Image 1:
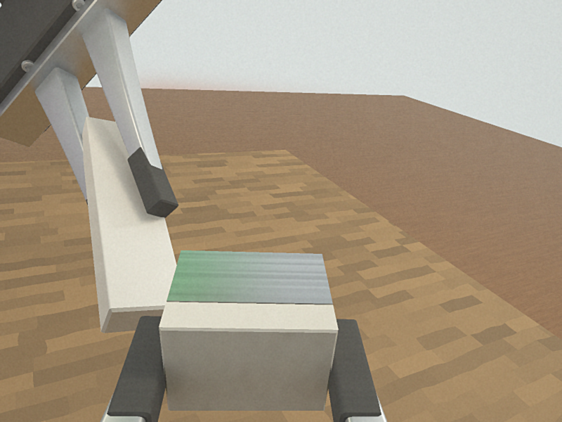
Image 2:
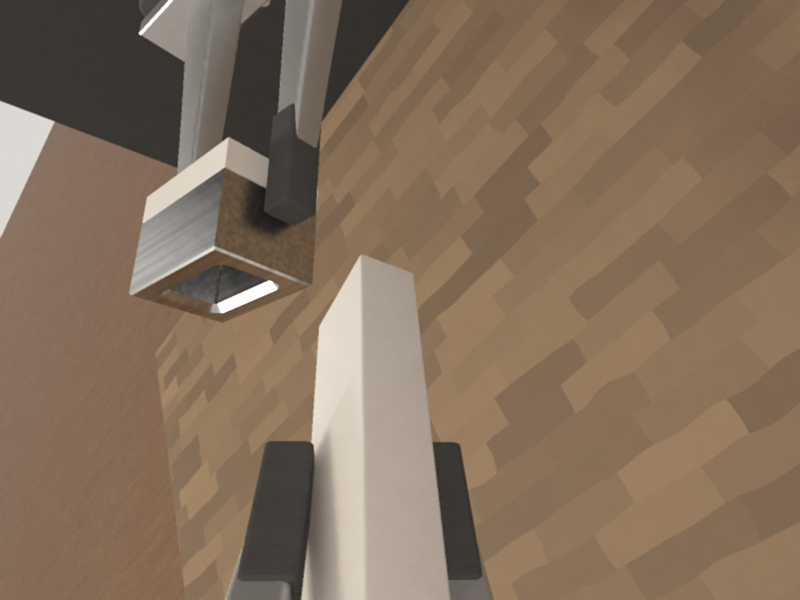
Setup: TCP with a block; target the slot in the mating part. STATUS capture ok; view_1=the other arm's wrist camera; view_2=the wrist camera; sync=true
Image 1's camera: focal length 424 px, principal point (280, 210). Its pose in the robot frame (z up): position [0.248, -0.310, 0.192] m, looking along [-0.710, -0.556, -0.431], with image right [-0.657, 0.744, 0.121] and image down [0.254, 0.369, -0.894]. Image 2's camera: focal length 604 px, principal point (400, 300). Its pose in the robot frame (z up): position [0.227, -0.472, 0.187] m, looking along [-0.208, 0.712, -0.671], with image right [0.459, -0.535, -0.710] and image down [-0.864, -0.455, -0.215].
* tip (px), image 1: (145, 320)
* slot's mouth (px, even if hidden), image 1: (251, 290)
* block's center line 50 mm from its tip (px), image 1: (121, 189)
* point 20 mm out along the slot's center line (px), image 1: (252, 242)
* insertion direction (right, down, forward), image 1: [0.04, 0.49, -0.87]
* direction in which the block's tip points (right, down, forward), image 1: [0.35, 0.71, -0.61]
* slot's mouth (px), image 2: (219, 291)
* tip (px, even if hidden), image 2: (364, 299)
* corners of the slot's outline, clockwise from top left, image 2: (167, 296), (223, 267), (272, 286), (215, 311)
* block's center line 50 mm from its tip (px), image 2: (368, 557)
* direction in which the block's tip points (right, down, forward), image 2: [-0.05, -0.66, 0.75]
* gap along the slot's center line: 4.7 mm
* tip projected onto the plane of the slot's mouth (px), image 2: (365, 276)
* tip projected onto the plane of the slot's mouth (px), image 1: (140, 333)

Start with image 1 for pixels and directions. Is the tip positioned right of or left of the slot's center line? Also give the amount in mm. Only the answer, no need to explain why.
left, 24.0 mm

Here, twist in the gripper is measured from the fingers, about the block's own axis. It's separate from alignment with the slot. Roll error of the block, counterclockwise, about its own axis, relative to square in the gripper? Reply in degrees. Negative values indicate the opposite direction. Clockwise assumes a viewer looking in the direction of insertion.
-24.3

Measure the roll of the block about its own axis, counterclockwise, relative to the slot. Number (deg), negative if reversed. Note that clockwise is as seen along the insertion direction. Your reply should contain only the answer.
+20.4

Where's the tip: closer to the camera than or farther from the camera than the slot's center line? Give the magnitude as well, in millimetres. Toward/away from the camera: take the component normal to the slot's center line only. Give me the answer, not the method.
farther, 19.4 mm

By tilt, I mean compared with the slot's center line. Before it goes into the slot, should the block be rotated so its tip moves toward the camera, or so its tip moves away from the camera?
It should be rotated so its tip moves toward the camera.

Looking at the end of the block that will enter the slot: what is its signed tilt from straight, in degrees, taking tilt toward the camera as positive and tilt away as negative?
-14.3°

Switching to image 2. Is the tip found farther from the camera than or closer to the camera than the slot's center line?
closer

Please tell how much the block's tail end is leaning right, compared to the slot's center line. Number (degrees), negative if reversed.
-1.9
